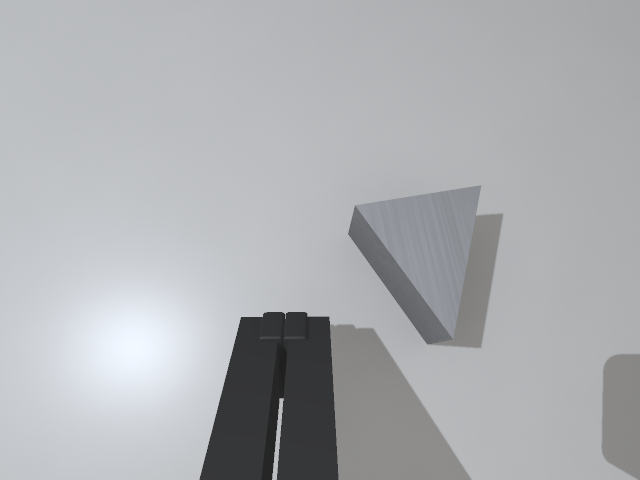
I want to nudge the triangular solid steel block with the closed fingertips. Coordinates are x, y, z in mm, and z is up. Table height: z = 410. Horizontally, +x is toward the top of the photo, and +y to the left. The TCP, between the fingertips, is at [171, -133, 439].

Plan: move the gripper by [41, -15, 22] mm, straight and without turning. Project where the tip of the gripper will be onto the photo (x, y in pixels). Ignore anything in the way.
[332, 209]

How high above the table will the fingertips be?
51 mm

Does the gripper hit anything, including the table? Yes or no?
No
